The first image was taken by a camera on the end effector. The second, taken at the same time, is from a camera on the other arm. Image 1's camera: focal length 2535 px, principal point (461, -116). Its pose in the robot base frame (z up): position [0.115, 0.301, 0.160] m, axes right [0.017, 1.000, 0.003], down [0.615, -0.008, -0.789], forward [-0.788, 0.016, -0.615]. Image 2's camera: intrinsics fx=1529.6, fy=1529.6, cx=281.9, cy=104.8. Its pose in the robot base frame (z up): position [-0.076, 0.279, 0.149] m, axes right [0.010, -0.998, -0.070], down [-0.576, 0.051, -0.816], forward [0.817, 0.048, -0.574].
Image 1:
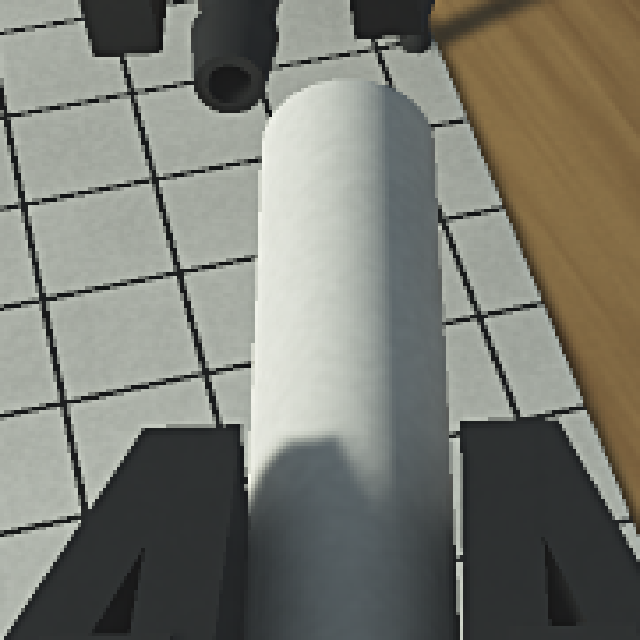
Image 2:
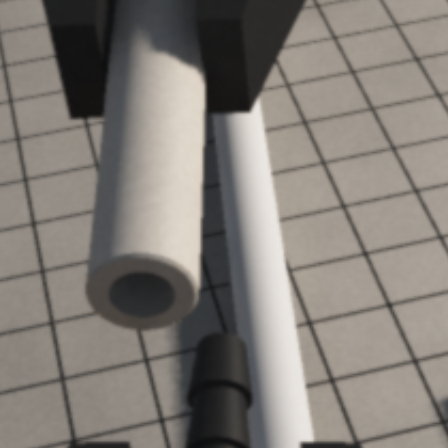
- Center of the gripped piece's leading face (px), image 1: (348, 144)
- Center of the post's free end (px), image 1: (229, 84)
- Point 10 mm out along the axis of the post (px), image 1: (217, 193)
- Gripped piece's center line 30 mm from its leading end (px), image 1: (350, 576)
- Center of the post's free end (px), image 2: (221, 348)
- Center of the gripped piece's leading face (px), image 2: (142, 295)
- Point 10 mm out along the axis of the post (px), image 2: (225, 252)
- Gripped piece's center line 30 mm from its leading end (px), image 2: (157, 64)
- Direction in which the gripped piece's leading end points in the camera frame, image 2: [0.02, 0.65, -0.76]
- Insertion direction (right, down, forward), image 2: [0.00, 0.68, -0.73]
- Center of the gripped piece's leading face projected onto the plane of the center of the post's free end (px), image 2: (137, 352)
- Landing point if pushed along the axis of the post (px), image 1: (350, 83)
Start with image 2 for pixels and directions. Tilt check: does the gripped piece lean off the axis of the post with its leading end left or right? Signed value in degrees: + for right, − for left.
1
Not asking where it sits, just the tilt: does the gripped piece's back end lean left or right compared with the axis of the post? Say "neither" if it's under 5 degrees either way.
neither
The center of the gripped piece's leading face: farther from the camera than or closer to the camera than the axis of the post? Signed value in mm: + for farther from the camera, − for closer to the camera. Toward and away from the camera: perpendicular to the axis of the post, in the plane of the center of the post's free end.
1
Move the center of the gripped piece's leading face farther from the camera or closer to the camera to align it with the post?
Closer
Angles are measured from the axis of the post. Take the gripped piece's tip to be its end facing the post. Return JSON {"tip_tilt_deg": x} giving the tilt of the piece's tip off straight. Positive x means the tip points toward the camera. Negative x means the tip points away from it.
{"tip_tilt_deg": 3}
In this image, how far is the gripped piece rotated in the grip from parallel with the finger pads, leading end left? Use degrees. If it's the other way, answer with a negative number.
-2
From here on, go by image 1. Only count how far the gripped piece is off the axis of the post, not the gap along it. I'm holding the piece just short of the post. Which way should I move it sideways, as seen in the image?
Left.
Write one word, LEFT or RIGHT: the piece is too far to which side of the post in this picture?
RIGHT
